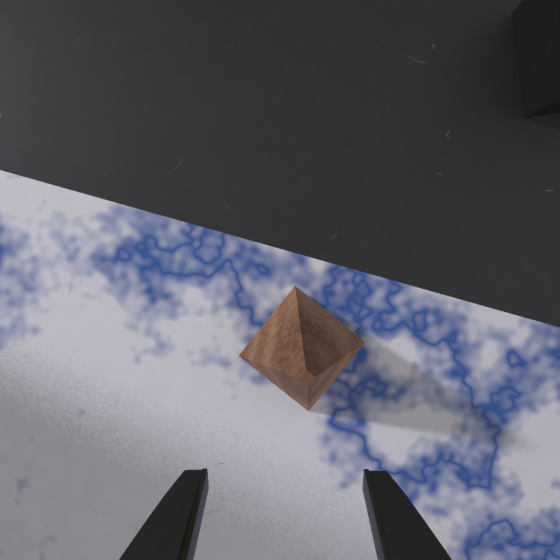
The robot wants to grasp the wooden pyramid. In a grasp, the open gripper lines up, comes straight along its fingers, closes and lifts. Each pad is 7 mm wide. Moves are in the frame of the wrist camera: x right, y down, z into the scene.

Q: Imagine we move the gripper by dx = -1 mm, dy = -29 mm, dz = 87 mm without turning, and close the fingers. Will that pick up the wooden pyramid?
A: No

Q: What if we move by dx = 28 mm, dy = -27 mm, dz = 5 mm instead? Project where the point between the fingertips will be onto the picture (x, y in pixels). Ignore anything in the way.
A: [383, 376]

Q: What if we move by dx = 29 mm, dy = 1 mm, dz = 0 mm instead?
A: [393, 483]

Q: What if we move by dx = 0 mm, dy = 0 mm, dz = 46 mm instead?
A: [283, 424]

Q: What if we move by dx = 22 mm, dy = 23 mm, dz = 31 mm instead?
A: [349, 507]

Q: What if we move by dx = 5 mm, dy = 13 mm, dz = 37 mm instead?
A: [297, 468]

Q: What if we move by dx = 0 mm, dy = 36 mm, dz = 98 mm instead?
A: [283, 463]

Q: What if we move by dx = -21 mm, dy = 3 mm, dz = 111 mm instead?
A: [242, 390]
